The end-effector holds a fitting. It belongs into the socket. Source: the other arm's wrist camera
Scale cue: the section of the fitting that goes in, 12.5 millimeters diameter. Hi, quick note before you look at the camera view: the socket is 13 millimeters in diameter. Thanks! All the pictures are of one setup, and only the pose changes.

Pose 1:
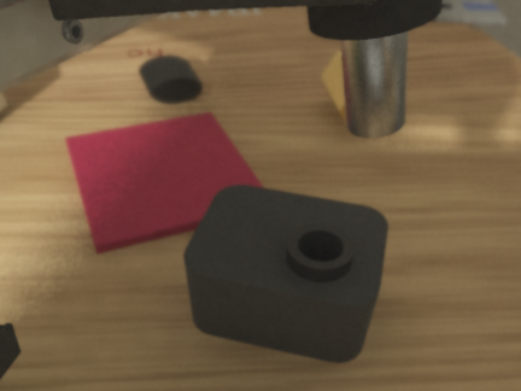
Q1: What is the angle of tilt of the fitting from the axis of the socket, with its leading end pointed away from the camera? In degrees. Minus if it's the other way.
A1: -0.7

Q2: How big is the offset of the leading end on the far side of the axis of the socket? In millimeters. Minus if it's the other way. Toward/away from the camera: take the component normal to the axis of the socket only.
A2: -2.9

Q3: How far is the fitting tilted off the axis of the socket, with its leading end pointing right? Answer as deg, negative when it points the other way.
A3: 11.9
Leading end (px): (375,124)
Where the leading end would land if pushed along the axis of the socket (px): (348,257)

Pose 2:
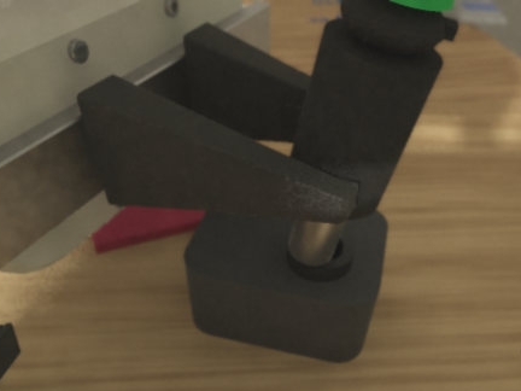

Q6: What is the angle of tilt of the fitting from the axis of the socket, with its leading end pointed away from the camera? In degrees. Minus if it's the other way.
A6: -1.6

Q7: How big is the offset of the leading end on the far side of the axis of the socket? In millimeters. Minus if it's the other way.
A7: -3.8

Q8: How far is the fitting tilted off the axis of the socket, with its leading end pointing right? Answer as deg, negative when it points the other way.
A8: -9.8
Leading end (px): (309,250)
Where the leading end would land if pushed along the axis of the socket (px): (309,253)

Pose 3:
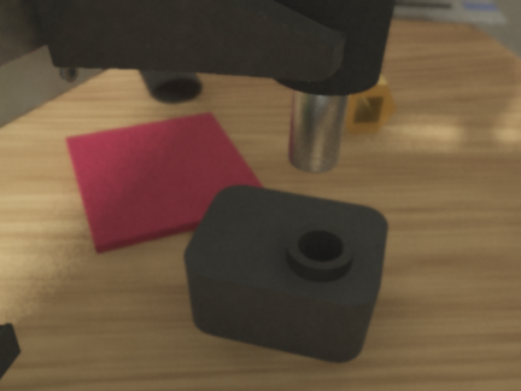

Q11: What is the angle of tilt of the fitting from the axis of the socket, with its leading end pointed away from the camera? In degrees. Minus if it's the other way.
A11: -1.6

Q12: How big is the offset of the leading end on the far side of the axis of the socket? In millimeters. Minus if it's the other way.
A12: 1.9

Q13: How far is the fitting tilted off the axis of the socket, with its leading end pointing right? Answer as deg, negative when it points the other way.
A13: -0.5
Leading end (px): (313,159)
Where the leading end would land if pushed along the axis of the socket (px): (304,238)

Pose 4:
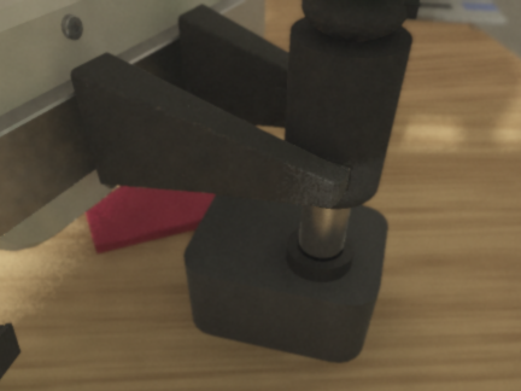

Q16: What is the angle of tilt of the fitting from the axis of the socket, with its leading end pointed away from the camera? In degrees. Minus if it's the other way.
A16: 0.0

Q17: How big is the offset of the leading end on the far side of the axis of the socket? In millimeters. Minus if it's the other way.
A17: 0.0

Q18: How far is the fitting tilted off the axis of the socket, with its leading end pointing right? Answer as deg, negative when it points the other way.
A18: 0.0
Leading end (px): (321,242)
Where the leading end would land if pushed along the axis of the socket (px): (320,245)

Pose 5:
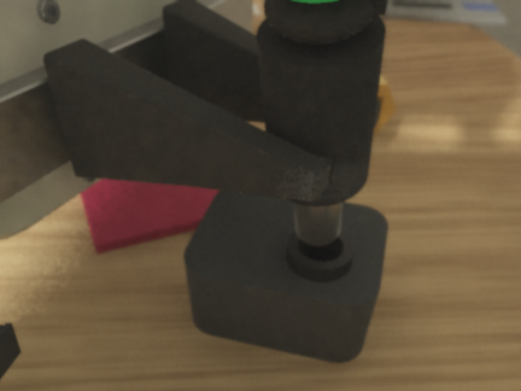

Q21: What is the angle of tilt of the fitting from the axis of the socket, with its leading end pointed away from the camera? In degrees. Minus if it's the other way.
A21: 8.5

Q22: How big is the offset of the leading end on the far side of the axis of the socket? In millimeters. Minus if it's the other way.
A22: 2.4

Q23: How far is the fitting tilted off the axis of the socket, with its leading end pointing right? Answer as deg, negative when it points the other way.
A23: 4.6
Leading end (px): (317,229)
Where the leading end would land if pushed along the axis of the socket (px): (316,239)
